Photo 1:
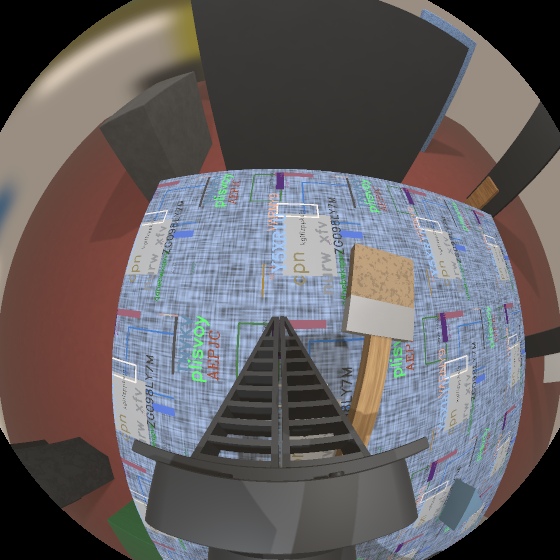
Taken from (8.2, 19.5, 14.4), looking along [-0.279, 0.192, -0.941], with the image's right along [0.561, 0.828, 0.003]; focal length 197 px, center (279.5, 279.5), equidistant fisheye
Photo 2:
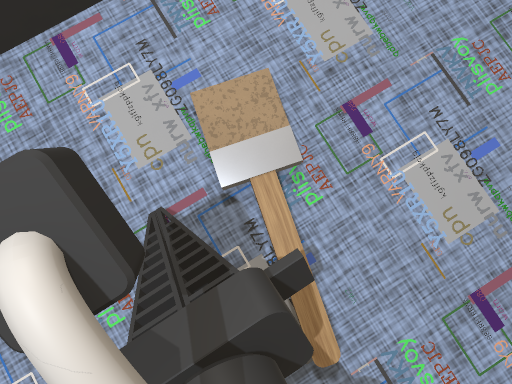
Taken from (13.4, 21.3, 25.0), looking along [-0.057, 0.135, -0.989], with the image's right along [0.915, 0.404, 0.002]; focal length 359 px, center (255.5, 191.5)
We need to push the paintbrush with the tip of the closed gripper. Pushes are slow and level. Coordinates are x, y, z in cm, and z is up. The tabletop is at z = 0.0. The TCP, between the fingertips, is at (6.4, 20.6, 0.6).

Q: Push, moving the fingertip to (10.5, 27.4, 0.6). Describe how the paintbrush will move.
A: It slides, and turns clockwise by about 20° (seen from above).

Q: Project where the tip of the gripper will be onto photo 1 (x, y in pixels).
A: (380, 309)

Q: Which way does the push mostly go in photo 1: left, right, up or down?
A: right

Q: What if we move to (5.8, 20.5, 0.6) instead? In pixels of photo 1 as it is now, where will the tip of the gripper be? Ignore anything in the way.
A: (273, 312)

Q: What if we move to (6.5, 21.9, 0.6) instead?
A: (294, 309)
